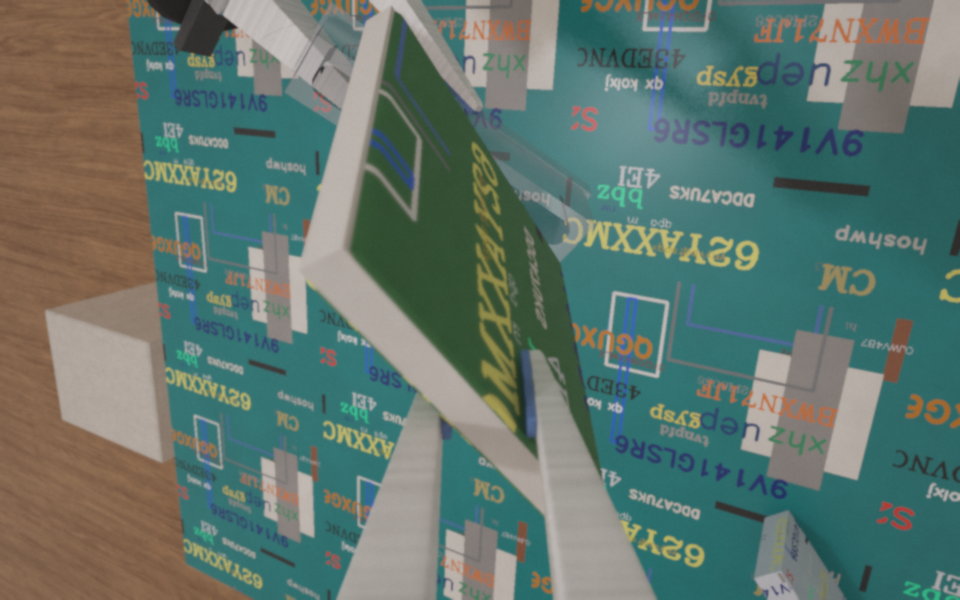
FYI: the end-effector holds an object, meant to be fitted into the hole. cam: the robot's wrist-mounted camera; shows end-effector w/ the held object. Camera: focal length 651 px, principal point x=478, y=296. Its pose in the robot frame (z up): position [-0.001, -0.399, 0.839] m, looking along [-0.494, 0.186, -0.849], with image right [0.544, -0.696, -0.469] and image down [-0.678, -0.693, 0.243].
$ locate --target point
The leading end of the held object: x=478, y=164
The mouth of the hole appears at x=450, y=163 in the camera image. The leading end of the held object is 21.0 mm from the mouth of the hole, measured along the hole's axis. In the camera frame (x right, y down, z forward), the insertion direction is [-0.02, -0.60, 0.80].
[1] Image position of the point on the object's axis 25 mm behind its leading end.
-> x=481, y=218
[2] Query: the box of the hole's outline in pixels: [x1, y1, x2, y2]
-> [313, 66, 569, 244]
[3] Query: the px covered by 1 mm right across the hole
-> 3.3
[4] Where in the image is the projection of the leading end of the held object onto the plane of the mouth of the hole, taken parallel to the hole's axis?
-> x=477, y=132
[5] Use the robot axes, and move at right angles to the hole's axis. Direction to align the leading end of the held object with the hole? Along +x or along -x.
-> -x
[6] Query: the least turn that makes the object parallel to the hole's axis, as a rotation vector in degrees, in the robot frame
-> [-4, 3, 2]
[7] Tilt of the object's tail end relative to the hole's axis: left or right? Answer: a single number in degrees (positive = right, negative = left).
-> 0.8
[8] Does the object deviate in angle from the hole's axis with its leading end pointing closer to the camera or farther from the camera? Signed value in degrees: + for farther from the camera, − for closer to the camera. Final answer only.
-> -5.4
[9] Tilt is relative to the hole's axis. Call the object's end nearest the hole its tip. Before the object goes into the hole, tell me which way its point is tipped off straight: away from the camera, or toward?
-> Toward
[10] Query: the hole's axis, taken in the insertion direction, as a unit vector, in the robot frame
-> [0.00, 0.58, -0.82]
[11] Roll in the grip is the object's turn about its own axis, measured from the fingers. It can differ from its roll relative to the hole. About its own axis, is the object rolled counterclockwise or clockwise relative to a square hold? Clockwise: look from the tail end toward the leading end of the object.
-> Counterclockwise
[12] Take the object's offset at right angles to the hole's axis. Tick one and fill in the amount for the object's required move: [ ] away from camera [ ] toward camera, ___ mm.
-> Away from camera, 9.7 mm
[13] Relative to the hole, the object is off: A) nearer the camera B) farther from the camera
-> A
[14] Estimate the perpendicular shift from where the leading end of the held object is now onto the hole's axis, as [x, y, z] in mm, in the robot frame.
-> [-12.4, 1.2, 0.8]
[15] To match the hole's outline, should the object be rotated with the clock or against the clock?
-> against
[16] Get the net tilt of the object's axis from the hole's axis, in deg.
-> 5.5
